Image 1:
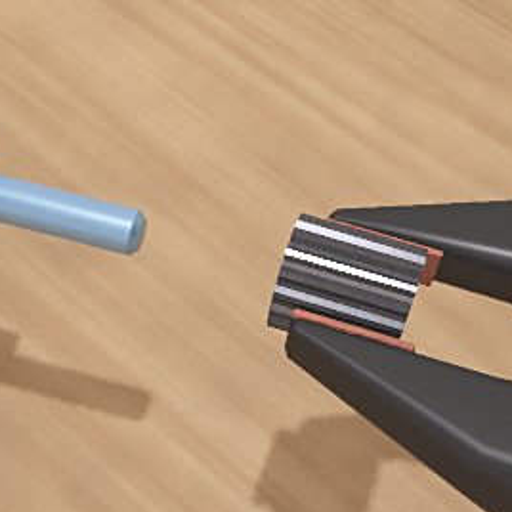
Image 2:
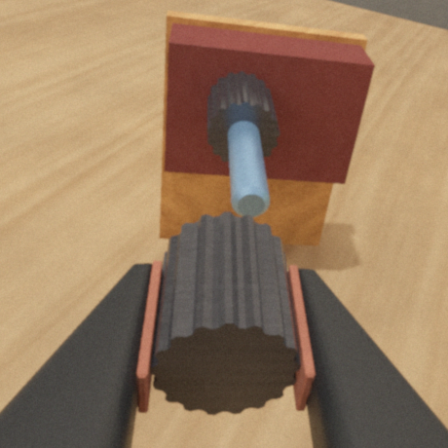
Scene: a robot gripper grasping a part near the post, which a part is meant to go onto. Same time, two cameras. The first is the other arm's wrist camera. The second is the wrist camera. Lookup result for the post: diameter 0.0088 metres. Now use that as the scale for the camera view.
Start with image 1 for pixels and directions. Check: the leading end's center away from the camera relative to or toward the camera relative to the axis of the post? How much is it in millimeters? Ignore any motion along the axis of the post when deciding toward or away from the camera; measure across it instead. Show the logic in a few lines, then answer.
Image 1: leading end at (284, 269), post at (141, 234)
Image 2: leading end at (225, 258), post at (251, 205)
Let g be the gap along the axis, d the offset away from image 1's camera, and s the offset downward in image 1
s ≈ -0.3 mm
In image 1 it looks 25.5 mm out along the axis: 0.98 g + 0.21 d = 25.5
In image 2 it looks 8.5 mm out along the axis: 0.58 g + 0.71 d + 0.41 s = 8.5
Solving: g = 28.4 mm, d = -11.0 mm
So: toward, 11.0 mm
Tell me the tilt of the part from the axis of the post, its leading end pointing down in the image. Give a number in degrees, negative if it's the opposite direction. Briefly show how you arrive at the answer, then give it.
Leading end at (284, 269)
20 mm back along its center line: (395, 302)
If it were straight, that would be at (396, 298)
The difference has a component of 4.4 px down in the image
At about 5.91 px/mm, that's 4.4 / 5.91 = 0.7 mm
Its tail end leans asin(0.7 / 20) = 2° that way, so its leading end points up in the image
So: -2
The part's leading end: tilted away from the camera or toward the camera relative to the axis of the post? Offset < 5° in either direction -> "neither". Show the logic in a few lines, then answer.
If it were straight, the part would be seen about 84° from end-on
It's seen about 86° from end-on
Its tail end leans 86 - 84 = 2° away from the camera, so its leading end points toward the camera
So: neither
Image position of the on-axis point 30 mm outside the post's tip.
(297, 274)
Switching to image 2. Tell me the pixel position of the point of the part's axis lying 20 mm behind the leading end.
(226, 358)
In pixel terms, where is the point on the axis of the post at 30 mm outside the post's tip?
(261, 302)
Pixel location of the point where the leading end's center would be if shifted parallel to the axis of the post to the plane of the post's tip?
(222, 171)
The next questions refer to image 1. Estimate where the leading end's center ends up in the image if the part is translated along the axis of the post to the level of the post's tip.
(129, 229)
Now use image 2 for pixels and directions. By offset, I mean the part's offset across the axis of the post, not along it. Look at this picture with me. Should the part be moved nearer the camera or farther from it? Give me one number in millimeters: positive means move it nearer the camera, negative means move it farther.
-9.5 mm
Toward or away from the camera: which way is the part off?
Toward the camera
